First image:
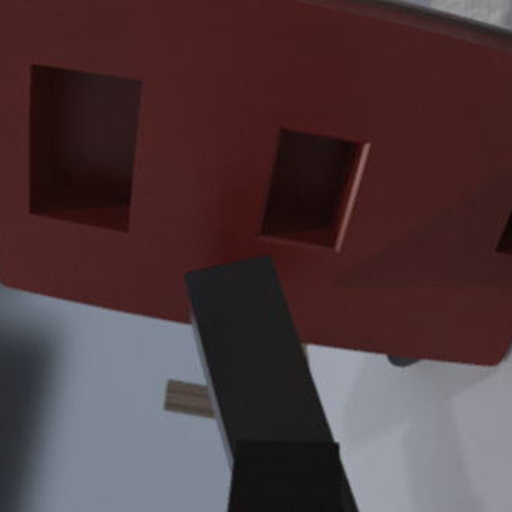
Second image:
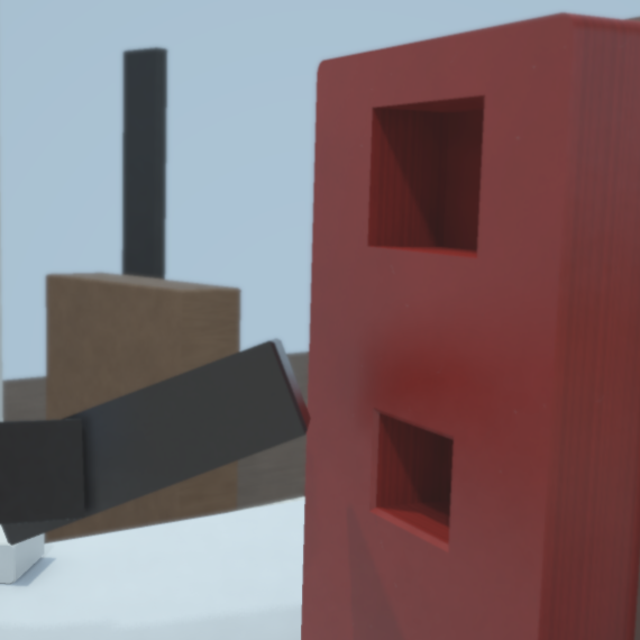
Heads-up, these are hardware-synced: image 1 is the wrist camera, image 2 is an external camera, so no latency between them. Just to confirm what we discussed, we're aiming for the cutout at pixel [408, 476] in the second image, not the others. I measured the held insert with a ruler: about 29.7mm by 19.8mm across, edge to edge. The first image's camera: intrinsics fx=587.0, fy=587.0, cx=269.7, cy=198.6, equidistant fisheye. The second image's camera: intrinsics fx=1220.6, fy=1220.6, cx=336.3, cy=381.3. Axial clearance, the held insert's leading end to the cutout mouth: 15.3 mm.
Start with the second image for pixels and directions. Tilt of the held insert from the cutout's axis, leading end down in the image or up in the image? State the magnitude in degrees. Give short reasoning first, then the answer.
Leading end at (293, 382)
30 mm back along its center line: (158, 433)
If it were straight, that would be at (154, 388)
The difference has a component of 43.6 px down in the image
At about 4.95 px/mm, that's 43.6 / 4.95 = 8.8 mm
Its tail end leans asin(8.8 / 30) = 17° that way, so its leading end points up in the image
Answer: 17° up
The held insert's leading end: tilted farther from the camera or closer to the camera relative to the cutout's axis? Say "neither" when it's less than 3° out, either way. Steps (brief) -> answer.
If it were straight, the held insert would be seen about 66° from end-on
It's seen about 93° from end-on
Its tail end leans 93 - 66 = 27° farther from the camera, so its leading end points closer to the camera
Answer: Closer
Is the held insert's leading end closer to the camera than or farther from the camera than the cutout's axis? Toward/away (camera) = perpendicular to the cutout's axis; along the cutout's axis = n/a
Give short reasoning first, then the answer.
The second image: leading end at (293, 382), cutout at (408, 476)
The first image: leading end at (227, 291), cutout at (310, 193)
Let g be the gap along the axis, d the offset away from the second image's camera, and s the offset downward in the second image
s ≈ -20.4 mm
In the second image it looks 22.0 mm out along the axis: 0.87 g + 0.49 d + 0.02 s = 22.0
In the first image it looks 22.3 mm out along the axis: 0.46 g + 0.89 d + 0.07 s = 22.3
Solving: g = 15.2 mm, d = 18.8 mm
Answer: Farther
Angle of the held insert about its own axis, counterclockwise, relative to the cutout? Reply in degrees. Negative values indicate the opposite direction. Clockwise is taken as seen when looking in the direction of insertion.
11
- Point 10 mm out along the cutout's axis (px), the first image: (312, 212)
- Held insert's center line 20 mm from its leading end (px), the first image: (249, 367)
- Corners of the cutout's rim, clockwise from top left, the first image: (282, 129), (365, 145), (335, 250), (259, 237)
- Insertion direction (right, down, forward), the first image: [0.03, -0.47, 0.88]
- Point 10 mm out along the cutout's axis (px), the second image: (363, 480)
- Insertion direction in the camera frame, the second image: [0.90, -0.04, 0.44]
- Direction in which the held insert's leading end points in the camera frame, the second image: [0.94, -0.35, -0.02]
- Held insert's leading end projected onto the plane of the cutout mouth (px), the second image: (359, 379)
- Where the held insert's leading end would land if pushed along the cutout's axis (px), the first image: (232, 257)
